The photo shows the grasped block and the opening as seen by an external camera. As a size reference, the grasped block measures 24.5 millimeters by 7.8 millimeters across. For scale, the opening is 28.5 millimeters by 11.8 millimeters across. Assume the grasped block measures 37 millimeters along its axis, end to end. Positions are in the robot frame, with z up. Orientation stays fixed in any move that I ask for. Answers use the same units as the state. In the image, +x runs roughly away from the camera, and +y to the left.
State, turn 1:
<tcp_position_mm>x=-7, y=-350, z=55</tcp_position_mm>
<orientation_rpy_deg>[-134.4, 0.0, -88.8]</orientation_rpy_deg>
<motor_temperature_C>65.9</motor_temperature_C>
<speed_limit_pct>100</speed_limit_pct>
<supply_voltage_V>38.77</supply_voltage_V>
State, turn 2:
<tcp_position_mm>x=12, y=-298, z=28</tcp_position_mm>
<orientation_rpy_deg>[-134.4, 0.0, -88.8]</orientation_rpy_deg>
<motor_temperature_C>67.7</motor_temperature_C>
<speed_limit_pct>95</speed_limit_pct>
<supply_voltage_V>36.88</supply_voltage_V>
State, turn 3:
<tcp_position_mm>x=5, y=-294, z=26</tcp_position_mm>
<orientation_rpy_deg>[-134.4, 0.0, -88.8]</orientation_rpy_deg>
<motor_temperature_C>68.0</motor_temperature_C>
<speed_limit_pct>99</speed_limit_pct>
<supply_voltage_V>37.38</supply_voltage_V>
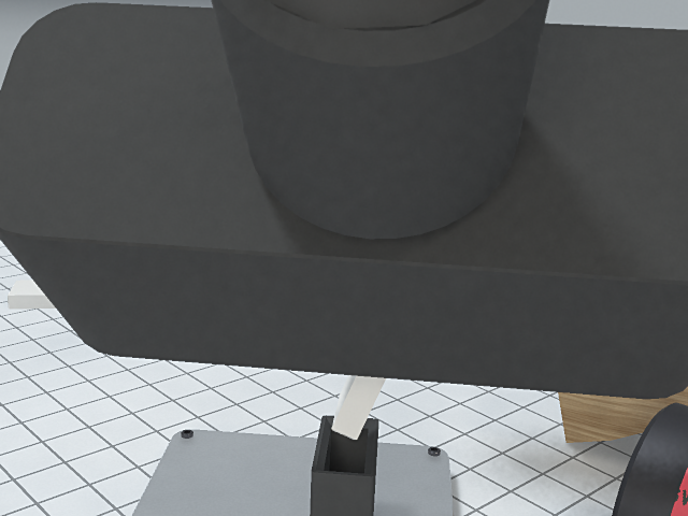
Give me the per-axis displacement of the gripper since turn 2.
x=-7, y=4, z=-2

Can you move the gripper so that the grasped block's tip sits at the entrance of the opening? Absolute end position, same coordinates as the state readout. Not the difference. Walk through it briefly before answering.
Now at x=5, y=-294, z=26
Move by x=4, y=0, z=-11
x: 5 + 4 = 9
y: -294 + 0 = -294
z: 26 - 11 = 15
Answer: x=9, y=-294, z=15
